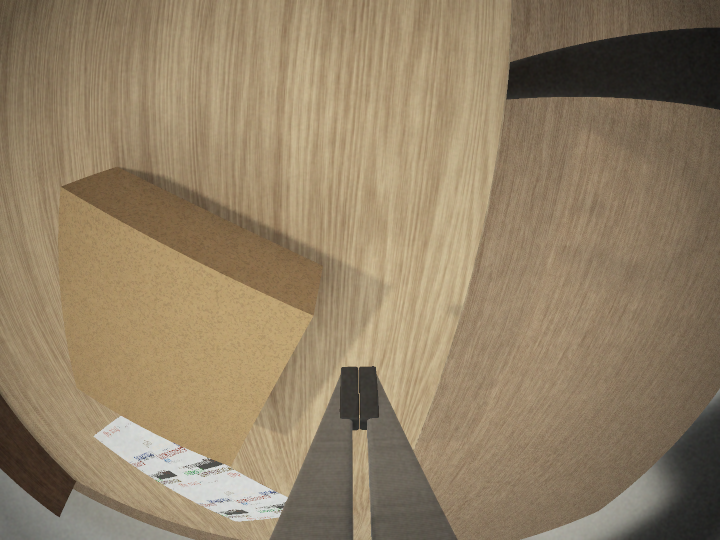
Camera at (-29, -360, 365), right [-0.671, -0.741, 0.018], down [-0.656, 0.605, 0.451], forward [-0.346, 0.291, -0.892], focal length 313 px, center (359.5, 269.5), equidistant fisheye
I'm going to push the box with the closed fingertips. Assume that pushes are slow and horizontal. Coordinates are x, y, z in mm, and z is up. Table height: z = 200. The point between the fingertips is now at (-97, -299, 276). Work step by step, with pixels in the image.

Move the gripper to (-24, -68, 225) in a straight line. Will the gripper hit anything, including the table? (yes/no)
Path of the gripper's tip: (358, 372) to (114, 391)
Height above the table: 76 mm to 25 mm
After 122 mm, a finger hits the box at (182, 387).
Answer: yes
